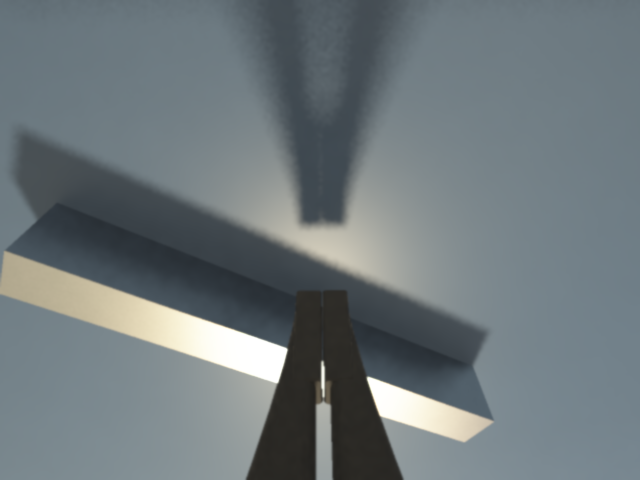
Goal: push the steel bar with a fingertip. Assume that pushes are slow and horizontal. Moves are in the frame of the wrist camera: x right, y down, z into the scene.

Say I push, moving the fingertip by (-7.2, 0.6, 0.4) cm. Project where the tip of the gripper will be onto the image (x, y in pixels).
(83, 320)

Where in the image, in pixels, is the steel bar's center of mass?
(286, 337)

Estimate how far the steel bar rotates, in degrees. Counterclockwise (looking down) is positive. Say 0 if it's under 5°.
15
